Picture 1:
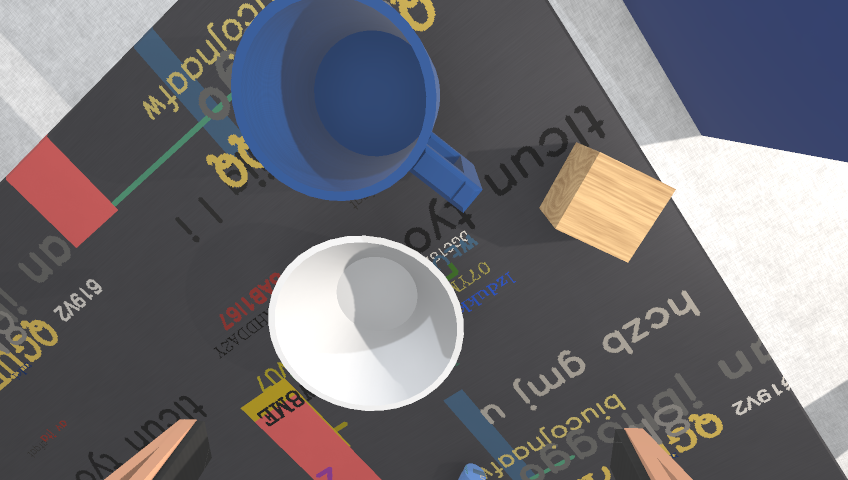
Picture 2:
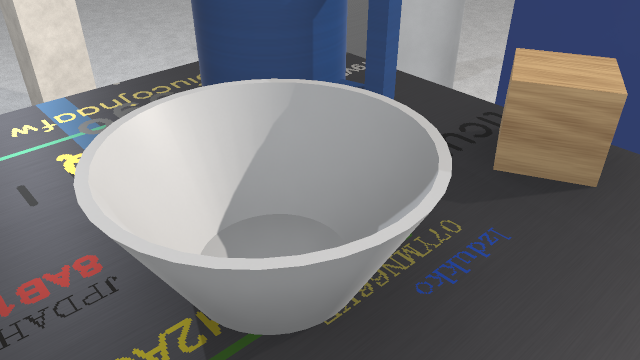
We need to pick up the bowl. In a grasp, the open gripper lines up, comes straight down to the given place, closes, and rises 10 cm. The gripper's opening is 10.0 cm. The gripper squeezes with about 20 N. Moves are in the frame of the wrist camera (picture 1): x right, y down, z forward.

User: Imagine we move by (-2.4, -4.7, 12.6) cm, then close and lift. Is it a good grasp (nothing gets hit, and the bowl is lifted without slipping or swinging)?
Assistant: No

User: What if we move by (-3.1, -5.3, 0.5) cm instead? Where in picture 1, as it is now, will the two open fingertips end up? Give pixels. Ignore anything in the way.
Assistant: (98, 229) and (479, 229)

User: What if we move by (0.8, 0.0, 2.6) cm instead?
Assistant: (275, 402) and (604, 408)

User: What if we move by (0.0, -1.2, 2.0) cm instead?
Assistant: (241, 369) and (582, 374)

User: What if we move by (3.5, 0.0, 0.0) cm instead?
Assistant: (349, 437) and (758, 446)

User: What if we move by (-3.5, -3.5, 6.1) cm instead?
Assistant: (191, 279) and (450, 280)
